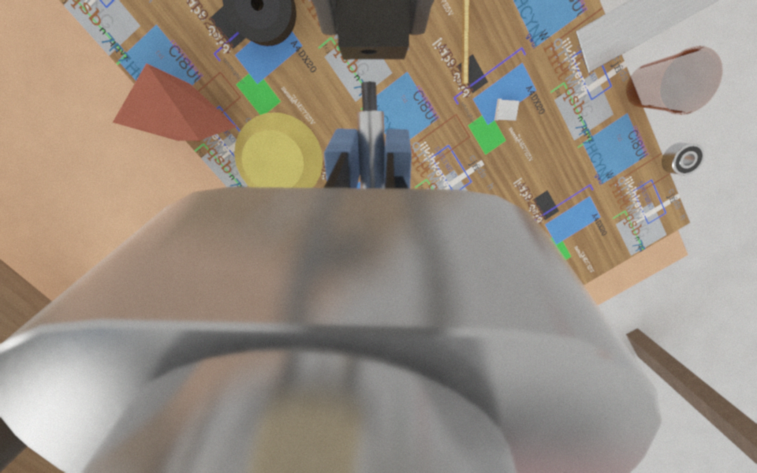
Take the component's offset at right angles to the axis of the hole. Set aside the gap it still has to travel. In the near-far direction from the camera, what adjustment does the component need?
Move it nearer the camera.

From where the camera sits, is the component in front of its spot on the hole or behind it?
behind

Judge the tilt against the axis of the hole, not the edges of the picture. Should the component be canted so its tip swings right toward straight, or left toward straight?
Right
